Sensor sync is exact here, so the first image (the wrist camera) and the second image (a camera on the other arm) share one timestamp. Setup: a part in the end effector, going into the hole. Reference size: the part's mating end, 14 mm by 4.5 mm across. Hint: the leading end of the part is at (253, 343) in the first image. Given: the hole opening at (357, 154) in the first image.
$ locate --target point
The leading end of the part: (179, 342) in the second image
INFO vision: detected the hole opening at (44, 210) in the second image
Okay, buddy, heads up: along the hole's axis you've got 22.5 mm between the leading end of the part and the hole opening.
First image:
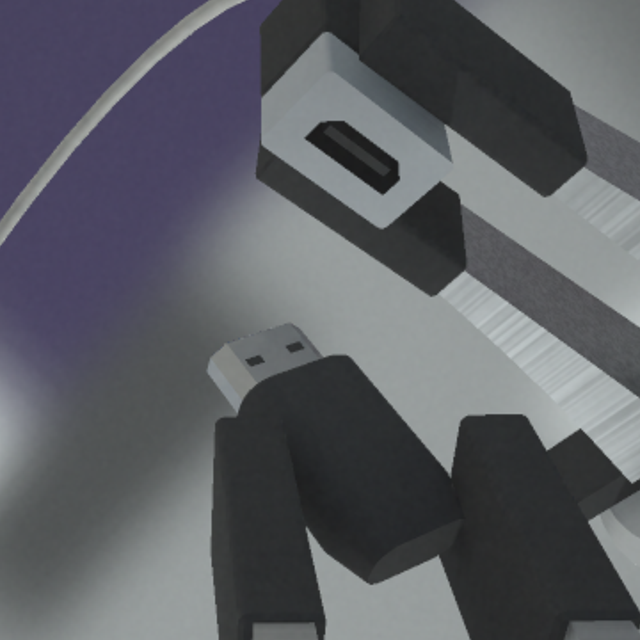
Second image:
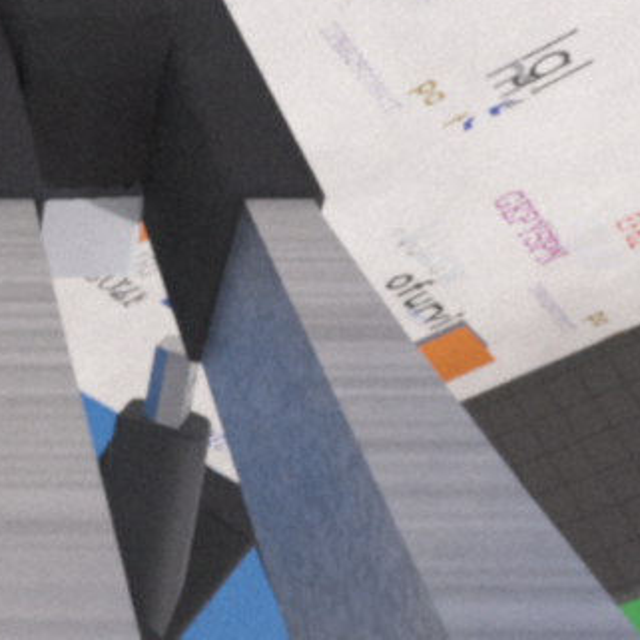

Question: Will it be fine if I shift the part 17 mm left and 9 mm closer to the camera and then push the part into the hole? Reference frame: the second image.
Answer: Not yet. Tilt the part's back end 2° right and 33° farther from the camera, pivoting on its tip. Twist it 30° clockwise, as seen from its back end. Then make that move, and slide it straight in.
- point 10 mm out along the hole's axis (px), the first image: (362, 199)
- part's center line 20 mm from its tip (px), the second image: (149, 504)
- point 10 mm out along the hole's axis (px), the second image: (37, 280)
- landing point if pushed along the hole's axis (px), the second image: (207, 193)
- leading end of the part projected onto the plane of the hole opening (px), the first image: (253, 236)

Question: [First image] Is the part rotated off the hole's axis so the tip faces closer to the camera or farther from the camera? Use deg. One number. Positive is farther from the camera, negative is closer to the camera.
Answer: -12

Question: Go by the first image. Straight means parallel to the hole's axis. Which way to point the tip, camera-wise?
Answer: Away from the camera.

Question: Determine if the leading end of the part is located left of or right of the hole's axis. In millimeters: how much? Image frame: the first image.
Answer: 15 mm left
